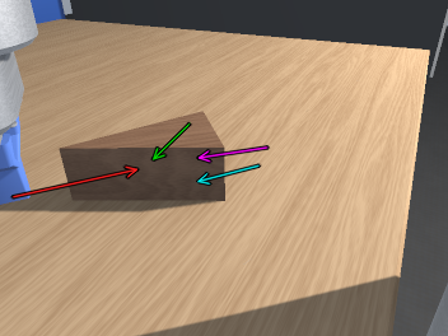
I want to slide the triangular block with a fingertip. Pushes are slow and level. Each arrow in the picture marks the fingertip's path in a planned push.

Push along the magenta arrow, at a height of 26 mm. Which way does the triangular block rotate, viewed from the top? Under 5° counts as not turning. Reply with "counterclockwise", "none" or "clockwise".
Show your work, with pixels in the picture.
The push goes from (267, 147) to (199, 157).
In the picture, it goes mostly left.
The center of mass is at (166, 160). Projected to the push's height, it's at (165, 151).
The push's line passes below the center of mass.
Pushing left, below the center of mass, turns it clockwise.
Answer: clockwise
